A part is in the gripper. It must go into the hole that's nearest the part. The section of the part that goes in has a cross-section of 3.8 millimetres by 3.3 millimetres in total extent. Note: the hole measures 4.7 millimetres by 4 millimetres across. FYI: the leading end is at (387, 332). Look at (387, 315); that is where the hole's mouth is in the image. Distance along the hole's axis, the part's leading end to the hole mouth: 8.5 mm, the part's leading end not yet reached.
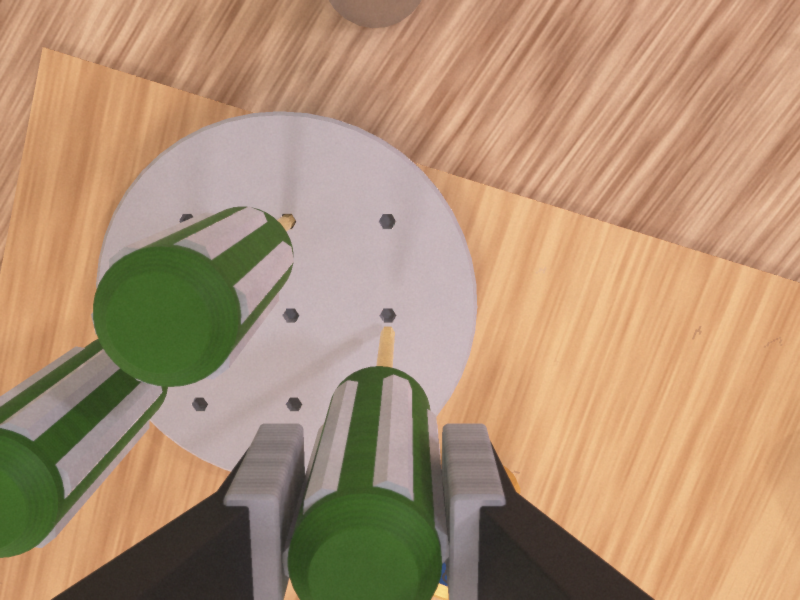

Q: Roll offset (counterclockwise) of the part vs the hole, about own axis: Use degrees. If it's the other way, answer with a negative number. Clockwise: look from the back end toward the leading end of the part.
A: 0
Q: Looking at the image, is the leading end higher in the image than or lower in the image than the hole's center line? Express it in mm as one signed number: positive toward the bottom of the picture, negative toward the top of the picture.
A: 2.4
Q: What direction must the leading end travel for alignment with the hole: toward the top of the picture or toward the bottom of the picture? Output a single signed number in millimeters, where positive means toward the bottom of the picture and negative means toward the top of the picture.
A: -2.4
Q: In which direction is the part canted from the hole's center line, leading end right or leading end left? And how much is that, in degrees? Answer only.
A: 0 degrees
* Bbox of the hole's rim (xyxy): [380, 308, 395, 322]
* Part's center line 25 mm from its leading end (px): (385, 361)
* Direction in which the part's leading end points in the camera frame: [0.00, -0.22, 0.97]
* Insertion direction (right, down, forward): [0.00, -0.22, 0.97]
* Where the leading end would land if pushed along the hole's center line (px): (388, 323)
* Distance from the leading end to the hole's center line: 2.4 mm
